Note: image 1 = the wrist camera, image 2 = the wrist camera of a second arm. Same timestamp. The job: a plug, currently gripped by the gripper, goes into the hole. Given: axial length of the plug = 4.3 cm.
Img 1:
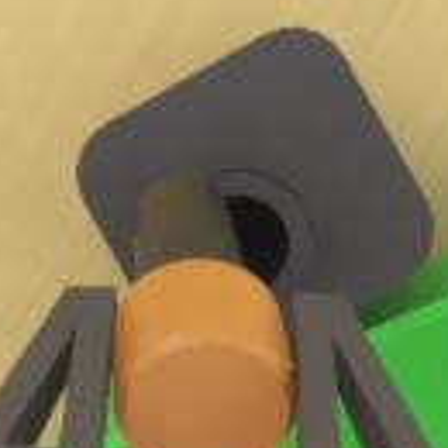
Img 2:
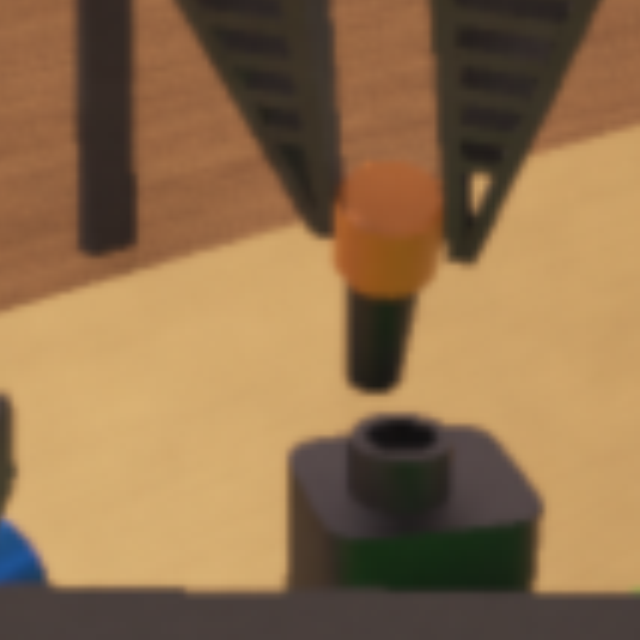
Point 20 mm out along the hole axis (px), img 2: [406, 331]
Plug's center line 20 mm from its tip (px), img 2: [381, 294]
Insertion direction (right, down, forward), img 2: [-0.03, 0.91, 0.41]
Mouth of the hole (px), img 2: [401, 435]
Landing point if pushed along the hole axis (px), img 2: [371, 419]
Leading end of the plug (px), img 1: [182, 213]
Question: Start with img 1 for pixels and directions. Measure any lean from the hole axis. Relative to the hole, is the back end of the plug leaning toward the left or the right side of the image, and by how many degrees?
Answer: Toward the right side, 7 degrees
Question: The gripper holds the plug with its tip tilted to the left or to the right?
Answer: The tip is tilted to the left.
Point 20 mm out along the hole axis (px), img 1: [231, 262]
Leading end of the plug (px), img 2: [373, 372]
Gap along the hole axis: 9.2 mm
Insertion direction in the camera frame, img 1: [0.01, 0.11, 0.99]
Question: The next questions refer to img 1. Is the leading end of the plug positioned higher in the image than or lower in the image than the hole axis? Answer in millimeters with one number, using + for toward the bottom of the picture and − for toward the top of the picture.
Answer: -4.7
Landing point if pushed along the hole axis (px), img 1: [188, 207]
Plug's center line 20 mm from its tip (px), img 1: [192, 294]
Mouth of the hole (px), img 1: [238, 245]
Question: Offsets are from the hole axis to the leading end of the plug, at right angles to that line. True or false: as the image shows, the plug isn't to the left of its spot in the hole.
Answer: False
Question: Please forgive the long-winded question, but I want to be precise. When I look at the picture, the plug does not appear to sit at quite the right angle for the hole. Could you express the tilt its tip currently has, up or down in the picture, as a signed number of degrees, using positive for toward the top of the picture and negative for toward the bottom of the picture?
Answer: +22°
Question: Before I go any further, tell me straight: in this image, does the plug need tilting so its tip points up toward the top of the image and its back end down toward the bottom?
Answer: No
